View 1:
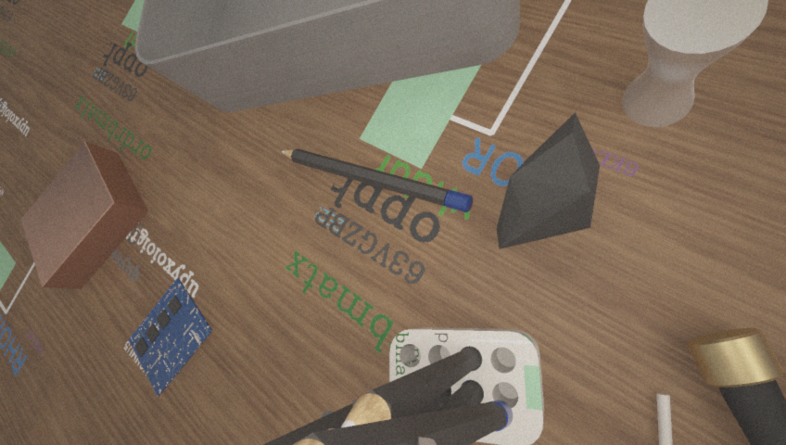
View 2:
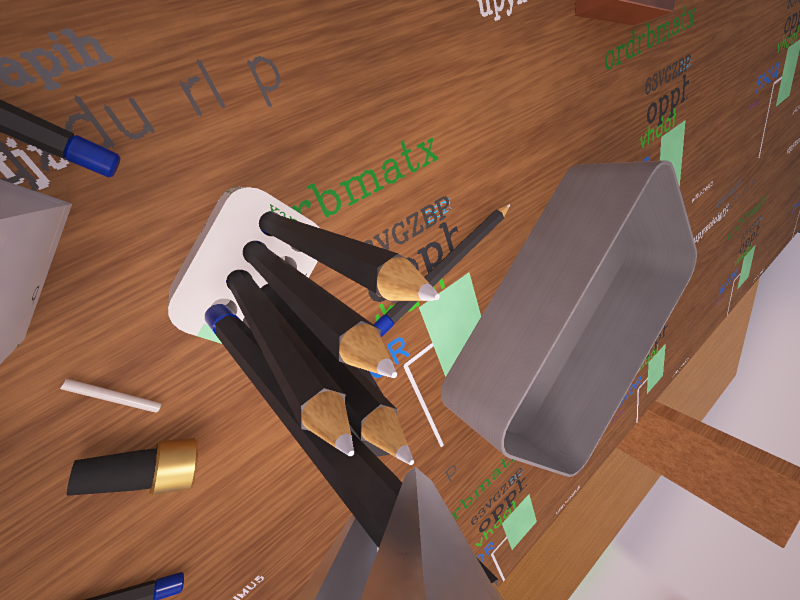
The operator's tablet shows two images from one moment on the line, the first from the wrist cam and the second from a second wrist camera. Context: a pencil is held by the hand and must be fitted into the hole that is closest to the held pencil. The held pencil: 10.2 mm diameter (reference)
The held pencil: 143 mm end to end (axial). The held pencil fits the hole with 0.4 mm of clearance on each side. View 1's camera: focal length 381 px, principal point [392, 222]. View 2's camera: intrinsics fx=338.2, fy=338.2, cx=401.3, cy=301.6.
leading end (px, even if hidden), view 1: [500, 413]
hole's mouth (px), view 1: [505, 395]
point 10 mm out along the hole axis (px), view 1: [502, 400]
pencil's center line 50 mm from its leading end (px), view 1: [470, 424]
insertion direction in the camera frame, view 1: [0.37, 0.21, 0.90]
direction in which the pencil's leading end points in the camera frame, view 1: [0.41, 0.36, 0.84]
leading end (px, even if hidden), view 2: [217, 315]
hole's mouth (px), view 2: [223, 310]
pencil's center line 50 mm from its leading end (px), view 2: [264, 368]
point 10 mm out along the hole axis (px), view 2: [226, 317]
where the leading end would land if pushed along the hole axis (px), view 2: [214, 305]
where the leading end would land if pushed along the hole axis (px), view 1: [504, 406]

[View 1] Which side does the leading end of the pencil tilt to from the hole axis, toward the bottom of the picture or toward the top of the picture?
down

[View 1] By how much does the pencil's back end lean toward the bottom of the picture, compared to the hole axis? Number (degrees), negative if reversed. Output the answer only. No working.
-9.2

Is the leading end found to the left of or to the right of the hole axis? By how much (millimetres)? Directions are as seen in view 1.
left, 1 mm

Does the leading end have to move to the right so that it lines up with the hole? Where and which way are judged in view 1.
yes

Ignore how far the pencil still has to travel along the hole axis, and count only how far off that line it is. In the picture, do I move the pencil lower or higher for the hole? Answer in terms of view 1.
Move it higher in the picture.

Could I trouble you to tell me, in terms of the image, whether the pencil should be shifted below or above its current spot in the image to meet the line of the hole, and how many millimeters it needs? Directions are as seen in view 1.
Above, 4 mm

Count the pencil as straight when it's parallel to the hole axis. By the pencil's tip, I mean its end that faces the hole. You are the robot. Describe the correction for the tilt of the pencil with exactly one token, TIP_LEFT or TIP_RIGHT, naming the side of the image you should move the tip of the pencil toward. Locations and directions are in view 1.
TIP_LEFT

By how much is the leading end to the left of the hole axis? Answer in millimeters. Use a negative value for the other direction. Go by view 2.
3

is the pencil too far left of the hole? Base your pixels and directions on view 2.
yes

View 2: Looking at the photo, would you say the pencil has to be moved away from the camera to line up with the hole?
Yes

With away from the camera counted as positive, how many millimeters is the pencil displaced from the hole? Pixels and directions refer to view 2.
-3 mm

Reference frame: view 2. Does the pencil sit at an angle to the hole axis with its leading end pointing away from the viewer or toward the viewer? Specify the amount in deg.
toward, 4.1°

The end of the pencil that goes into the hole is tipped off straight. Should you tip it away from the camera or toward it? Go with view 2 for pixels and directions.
away
